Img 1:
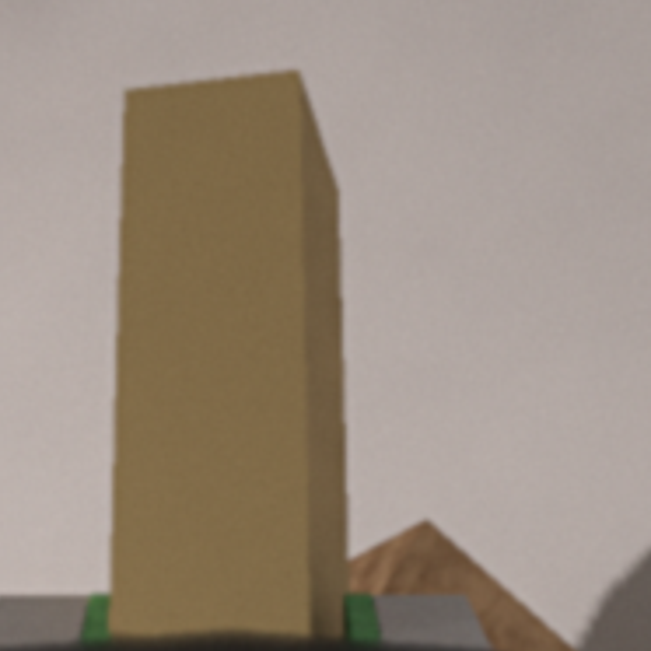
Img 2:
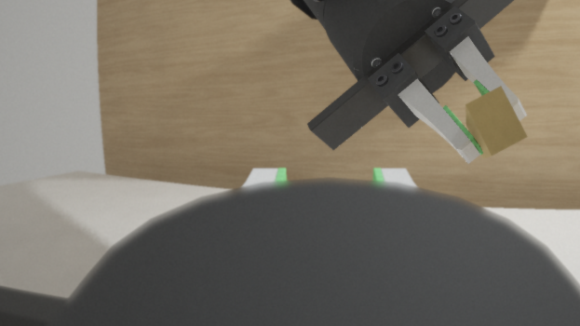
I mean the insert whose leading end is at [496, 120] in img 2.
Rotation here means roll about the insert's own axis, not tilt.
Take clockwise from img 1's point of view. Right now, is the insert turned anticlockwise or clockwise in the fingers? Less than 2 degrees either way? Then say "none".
Anticlockwise
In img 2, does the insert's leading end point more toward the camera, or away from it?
Toward
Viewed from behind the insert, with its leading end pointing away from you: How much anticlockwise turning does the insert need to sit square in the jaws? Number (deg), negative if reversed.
-12
